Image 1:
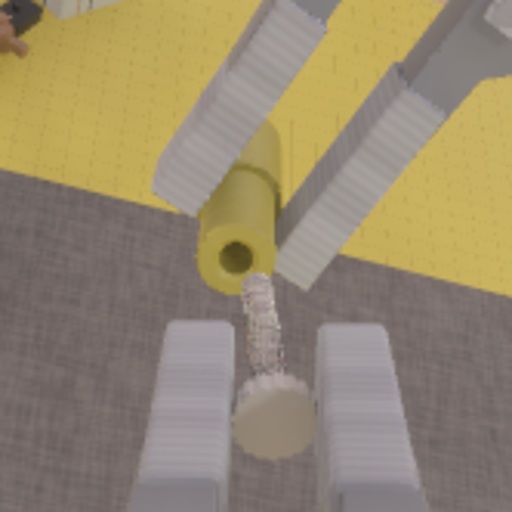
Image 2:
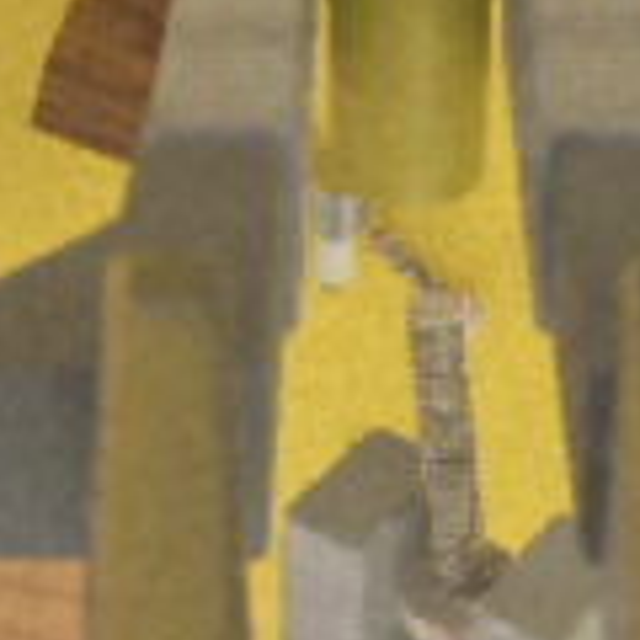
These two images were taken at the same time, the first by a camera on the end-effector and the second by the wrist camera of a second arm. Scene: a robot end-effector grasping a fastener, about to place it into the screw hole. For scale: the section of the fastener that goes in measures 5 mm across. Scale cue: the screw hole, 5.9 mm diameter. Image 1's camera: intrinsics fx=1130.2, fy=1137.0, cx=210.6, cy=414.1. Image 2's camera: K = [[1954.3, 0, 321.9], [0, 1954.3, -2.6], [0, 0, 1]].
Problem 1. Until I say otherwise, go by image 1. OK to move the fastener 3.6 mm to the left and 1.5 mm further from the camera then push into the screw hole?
Not yet. Swing the fastener's tail end 5 degrees to the left and 3 degrees nearer to the camera, pivoting on its tip. Then make that move, and slide it straight in.
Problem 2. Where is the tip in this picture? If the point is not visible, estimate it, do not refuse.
(256, 285)
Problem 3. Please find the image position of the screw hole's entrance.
(235, 260)
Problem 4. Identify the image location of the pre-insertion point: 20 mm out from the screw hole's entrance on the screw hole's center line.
(232, 317)
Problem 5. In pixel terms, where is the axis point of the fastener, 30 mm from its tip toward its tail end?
(271, 396)
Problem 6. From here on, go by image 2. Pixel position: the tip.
(432, 305)
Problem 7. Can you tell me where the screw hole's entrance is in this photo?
(407, 168)
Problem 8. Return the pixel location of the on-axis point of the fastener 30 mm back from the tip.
(459, 559)
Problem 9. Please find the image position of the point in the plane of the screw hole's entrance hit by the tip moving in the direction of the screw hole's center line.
(434, 189)
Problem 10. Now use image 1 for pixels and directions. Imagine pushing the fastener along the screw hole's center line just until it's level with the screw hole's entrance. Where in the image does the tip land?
(257, 253)
